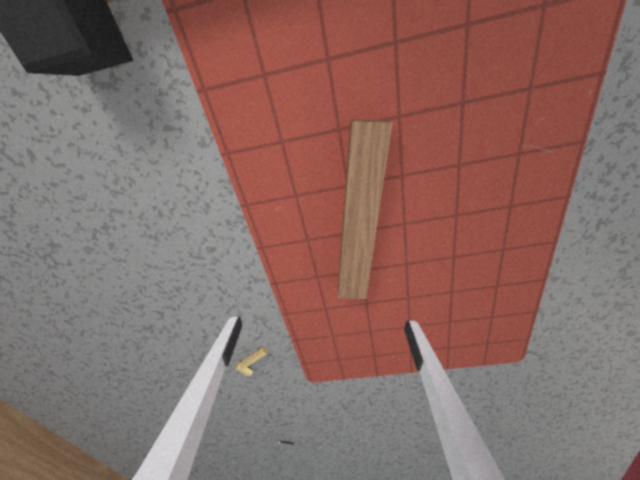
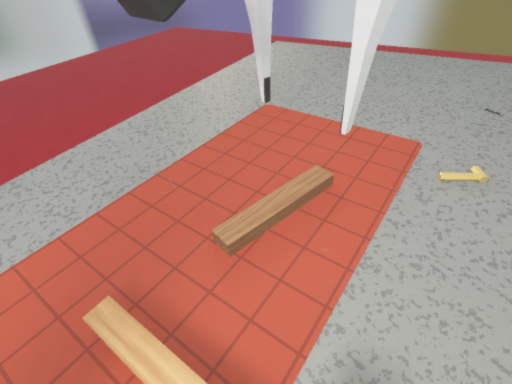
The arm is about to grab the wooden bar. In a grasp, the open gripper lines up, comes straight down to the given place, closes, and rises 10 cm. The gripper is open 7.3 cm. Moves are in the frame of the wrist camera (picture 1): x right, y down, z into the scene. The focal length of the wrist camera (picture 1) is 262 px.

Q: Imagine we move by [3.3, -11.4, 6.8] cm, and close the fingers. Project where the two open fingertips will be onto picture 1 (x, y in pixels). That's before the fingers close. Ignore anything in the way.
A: [316, 130] and [419, 131]

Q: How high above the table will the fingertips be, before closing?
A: 0.7 cm

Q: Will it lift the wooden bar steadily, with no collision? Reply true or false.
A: true

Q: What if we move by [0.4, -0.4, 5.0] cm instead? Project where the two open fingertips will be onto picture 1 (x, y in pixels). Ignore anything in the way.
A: [271, 290] and [385, 292]

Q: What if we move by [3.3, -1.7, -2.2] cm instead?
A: [314, 293] and [516, 297]

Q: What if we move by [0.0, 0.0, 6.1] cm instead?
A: [268, 293] and [375, 295]

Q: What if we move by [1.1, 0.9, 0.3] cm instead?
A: [267, 338] and [426, 342]

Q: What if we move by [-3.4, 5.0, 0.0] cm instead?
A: [166, 431] and [328, 436]

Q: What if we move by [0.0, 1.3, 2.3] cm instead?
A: [254, 332] and [390, 335]

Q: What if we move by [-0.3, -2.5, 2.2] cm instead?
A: [248, 261] and [386, 264]

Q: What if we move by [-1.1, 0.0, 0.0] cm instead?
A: [218, 321] and [381, 324]
